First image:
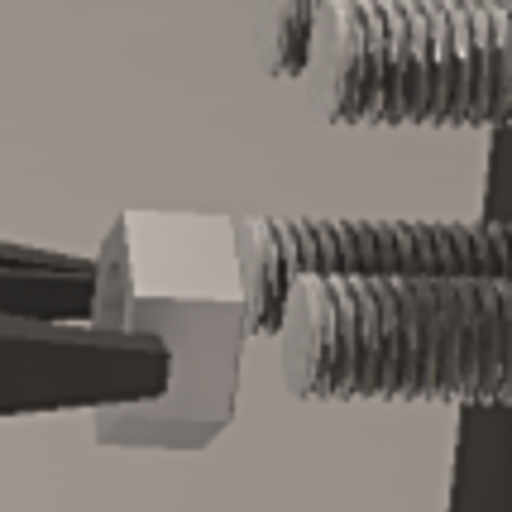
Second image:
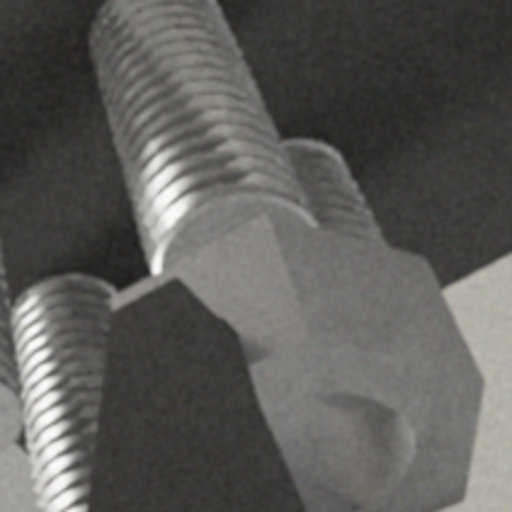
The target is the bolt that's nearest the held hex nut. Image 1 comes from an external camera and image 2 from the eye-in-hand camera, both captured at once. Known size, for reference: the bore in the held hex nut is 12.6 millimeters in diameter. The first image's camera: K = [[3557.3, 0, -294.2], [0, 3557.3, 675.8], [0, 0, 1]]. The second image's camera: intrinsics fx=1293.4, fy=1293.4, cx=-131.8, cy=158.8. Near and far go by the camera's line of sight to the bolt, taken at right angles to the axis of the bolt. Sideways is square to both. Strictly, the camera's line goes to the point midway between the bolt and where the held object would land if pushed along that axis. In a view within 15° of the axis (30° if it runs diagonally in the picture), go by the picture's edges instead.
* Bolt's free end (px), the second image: (238, 261)
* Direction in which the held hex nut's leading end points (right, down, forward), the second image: [0.00, -0.63, 0.77]
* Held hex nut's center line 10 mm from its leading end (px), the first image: (112, 328)
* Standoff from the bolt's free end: 0.0071 m
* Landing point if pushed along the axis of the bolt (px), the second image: (237, 262)
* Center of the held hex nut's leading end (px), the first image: (219, 334)
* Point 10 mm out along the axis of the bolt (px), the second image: (276, 367)
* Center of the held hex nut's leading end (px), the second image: (264, 335)
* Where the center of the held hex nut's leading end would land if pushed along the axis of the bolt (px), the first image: (296, 336)
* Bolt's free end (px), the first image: (296, 336)
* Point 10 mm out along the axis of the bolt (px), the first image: (188, 334)
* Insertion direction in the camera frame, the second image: [-0.01, -0.60, 0.80]
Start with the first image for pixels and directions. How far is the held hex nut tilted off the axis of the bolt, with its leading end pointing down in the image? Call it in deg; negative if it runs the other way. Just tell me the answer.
2
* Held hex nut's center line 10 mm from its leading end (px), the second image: (304, 460)
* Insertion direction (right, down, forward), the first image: [1.00, 0.01, 0.08]
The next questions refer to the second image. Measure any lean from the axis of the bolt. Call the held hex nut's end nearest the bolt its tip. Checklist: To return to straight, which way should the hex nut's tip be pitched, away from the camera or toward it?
The tip should be pitched 2° away from the camera.
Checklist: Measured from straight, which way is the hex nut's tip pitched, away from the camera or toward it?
The tip is pitched 2° toward the camera.
